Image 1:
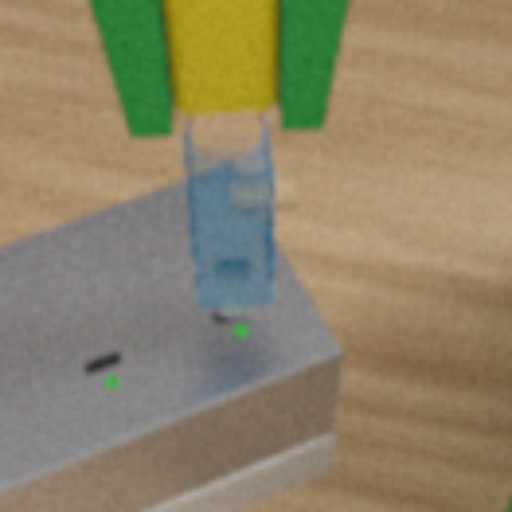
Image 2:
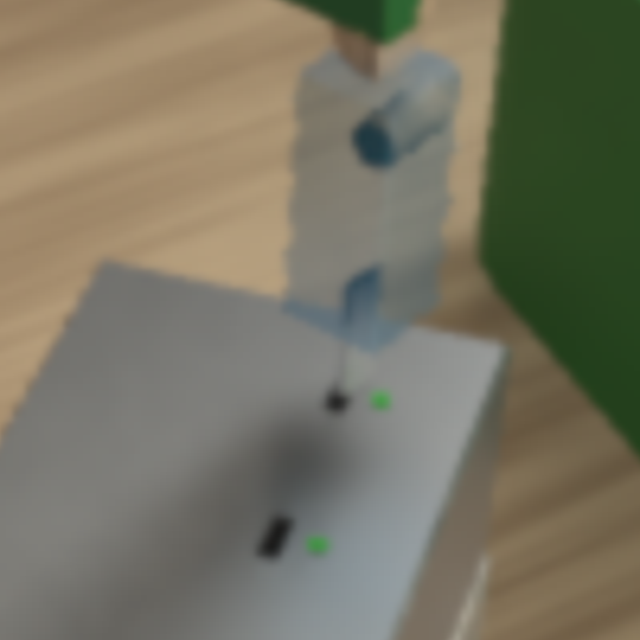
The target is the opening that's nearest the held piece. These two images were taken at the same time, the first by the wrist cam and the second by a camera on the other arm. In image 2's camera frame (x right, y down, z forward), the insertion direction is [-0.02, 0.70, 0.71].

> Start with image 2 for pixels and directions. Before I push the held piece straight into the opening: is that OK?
No. Turn the held piece 21° counterclockwise, as seen from its back end. Shift the held piece 1.2 mm left. Then push it straight in.
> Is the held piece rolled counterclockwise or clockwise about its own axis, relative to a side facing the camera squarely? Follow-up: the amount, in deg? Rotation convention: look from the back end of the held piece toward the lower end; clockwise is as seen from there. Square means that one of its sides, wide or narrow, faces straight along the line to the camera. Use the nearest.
Can't tell exactly from this view: probably between 50° clockwise and 2° clockwise. A closer look or another angle would help.
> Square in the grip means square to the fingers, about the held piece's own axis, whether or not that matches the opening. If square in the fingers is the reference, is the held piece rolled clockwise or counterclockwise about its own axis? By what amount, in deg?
Can't tell exactly from this view: somewhere between 17° clockwise and 15° counterclockwise. I'd look again from closer, or from another side.
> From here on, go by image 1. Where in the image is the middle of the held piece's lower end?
[235, 313]
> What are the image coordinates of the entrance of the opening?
[231, 312]
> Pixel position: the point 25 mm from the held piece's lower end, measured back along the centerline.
[230, 203]
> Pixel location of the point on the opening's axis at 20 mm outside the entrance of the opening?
[226, 228]
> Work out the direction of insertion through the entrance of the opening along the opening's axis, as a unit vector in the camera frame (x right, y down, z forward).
[0.01, 0.42, 0.91]
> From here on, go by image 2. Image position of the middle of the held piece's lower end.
[354, 383]
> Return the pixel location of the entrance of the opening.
[340, 393]
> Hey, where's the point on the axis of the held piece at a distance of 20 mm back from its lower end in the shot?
[368, 209]
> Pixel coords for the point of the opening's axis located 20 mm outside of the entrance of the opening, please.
[353, 219]
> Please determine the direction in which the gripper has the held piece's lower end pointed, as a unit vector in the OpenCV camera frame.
[-0.02, 0.70, 0.71]
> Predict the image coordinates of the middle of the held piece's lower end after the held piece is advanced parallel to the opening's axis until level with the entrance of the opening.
[353, 393]
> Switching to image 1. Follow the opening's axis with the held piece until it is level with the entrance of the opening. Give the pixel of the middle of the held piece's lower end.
[236, 317]
